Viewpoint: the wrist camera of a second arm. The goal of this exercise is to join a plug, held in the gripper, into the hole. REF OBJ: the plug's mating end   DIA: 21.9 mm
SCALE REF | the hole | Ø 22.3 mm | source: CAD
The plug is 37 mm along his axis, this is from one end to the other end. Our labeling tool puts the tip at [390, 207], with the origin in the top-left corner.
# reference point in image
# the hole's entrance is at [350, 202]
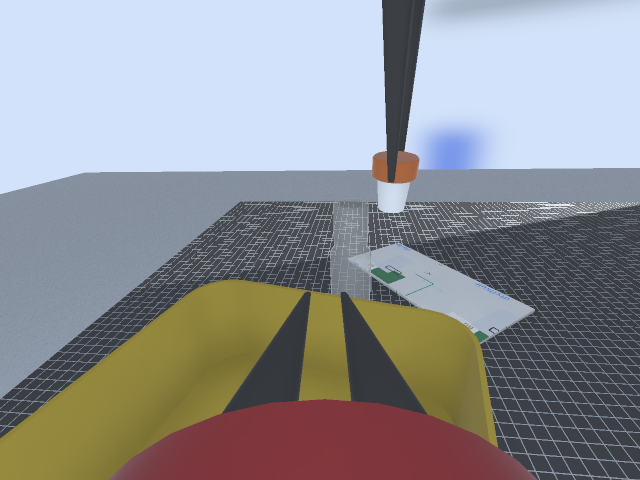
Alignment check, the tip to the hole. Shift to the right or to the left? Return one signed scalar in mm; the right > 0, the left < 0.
-30.2

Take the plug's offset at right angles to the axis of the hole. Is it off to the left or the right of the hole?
right

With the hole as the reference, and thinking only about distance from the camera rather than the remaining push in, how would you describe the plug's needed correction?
Further from the camera

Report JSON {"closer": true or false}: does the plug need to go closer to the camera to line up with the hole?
{"closer": false}

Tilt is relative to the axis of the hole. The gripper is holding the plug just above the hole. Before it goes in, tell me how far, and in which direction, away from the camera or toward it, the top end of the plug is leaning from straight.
6 degrees, toward the camera

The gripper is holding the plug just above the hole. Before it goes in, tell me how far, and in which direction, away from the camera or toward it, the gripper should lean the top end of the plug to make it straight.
6 degrees, away from the camera

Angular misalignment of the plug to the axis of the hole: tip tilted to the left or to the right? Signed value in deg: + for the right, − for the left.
-2

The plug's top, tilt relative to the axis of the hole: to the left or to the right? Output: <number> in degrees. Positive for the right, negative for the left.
2
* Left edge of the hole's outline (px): [336, 202]
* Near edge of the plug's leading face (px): [391, 213]
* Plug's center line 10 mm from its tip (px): [392, 194]
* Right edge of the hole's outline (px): [364, 203]
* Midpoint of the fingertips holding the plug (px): [395, 176]
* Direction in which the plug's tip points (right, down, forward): [0.01, 0.86, 0.50]
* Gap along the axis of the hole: 2.8 mm
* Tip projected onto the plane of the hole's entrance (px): [390, 211]
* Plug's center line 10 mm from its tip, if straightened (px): [391, 194]
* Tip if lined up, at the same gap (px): [350, 199]
